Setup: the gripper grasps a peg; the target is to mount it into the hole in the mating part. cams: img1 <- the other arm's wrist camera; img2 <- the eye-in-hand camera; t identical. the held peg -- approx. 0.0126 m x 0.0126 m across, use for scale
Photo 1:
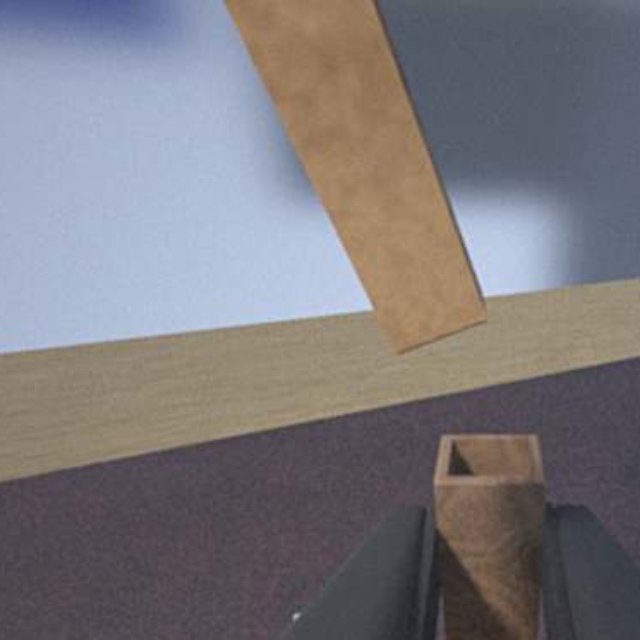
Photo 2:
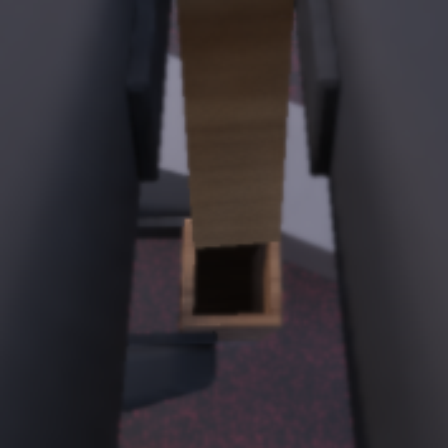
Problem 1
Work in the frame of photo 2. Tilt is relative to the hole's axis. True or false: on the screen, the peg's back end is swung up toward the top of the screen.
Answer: True
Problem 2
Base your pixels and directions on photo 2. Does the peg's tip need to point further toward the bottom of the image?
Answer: No
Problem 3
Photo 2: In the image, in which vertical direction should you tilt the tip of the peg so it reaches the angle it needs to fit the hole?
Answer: Up
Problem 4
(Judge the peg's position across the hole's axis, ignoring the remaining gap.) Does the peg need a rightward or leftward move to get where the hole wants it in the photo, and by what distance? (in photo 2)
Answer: Rightward, 1.3 mm
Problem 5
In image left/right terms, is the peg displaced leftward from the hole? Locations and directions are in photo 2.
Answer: Yes
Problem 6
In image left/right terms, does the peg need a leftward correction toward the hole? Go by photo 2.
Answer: No
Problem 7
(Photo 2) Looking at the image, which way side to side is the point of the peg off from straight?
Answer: Right
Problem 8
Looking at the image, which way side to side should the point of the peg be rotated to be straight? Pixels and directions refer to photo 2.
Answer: Left
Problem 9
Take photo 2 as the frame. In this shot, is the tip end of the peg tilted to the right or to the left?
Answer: It's tilted to the right.
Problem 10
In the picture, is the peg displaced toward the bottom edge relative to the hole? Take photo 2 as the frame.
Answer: No
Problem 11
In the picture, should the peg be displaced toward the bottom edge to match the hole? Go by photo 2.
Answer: Yes
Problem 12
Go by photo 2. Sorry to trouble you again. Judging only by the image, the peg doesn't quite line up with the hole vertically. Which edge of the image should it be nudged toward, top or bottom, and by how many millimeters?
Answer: Bottom, 6.4 mm
